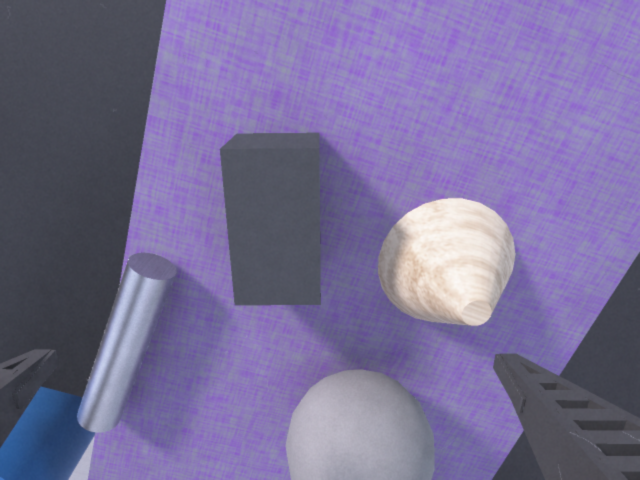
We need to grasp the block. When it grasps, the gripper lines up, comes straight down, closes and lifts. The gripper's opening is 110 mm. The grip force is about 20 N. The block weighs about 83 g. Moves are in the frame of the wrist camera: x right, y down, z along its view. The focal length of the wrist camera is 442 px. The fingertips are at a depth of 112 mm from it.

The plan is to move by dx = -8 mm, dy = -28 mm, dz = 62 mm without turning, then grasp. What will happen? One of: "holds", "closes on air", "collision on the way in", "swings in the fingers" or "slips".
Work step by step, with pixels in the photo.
Open fingertips: [131, 243] and [411, 246]
Their height above the table: 43 mm
Way in: clear.
Between the pads: nothing. They close 6 mm short of it.
Answer: closes on air

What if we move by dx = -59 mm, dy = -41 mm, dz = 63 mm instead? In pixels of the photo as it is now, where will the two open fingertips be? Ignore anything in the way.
[2, 210] and [282, 213]

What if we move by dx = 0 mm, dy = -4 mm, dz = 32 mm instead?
[117, 318] and [454, 321]
